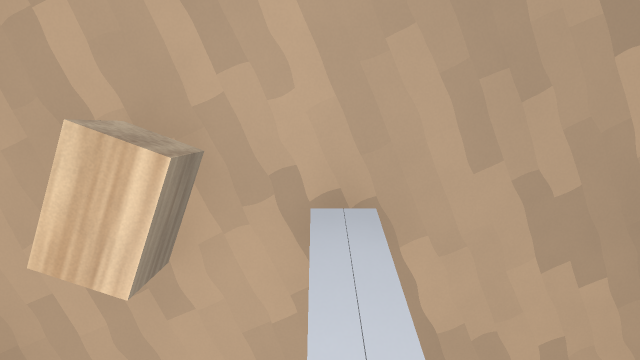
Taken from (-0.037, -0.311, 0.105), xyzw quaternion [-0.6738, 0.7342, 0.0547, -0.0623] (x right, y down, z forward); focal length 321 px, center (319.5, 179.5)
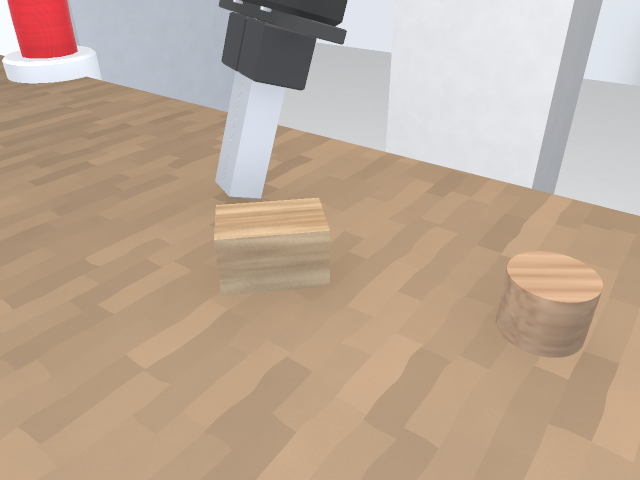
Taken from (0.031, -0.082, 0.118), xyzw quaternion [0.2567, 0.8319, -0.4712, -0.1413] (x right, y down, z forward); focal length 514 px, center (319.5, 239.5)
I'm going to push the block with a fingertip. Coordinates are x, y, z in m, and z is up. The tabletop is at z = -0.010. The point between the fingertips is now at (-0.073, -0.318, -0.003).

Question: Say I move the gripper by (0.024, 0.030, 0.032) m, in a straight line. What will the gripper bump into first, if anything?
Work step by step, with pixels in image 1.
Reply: Path of the gripper's tip: (342, 229) to (223, 187)
Height above the table: 0.007 m to 0.039 m
Nothing is in the way.
Answer: Nothing
